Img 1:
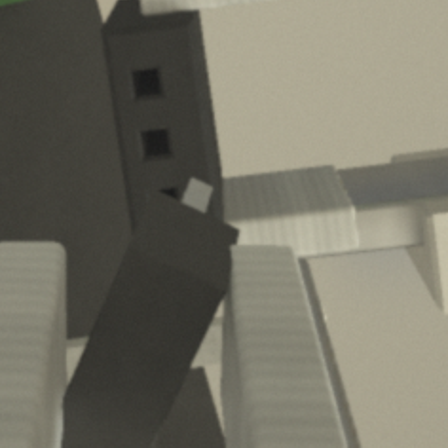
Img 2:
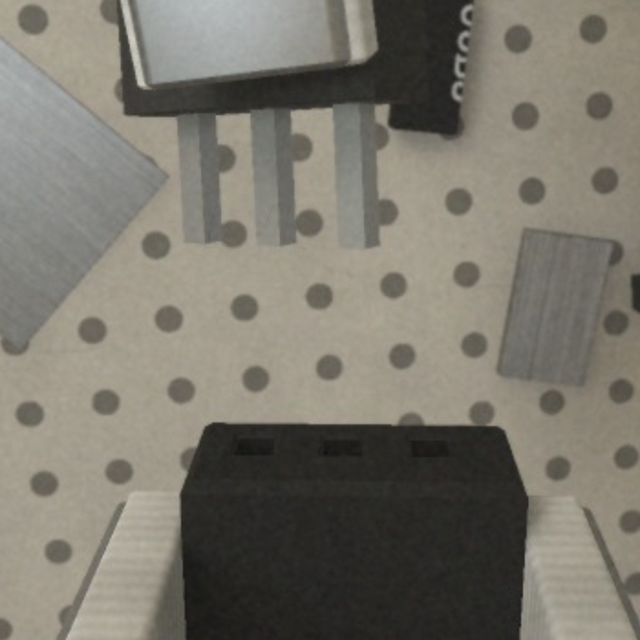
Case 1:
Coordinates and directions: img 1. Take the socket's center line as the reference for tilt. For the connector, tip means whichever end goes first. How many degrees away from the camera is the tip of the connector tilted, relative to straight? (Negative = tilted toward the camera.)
-4.9°
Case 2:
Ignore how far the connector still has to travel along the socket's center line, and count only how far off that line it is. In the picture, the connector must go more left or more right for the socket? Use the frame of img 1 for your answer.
More left
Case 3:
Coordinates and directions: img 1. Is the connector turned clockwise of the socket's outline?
Yes.
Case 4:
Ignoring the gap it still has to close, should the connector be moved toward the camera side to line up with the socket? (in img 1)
Yes
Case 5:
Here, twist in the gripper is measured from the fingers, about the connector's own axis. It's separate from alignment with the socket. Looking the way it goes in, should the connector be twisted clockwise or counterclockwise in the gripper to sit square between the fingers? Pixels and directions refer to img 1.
It should be twisted counterclockwise in the gripper.
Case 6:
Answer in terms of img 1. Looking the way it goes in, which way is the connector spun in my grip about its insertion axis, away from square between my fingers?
Clockwise
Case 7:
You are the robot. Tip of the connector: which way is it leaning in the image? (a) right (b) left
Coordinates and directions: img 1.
a
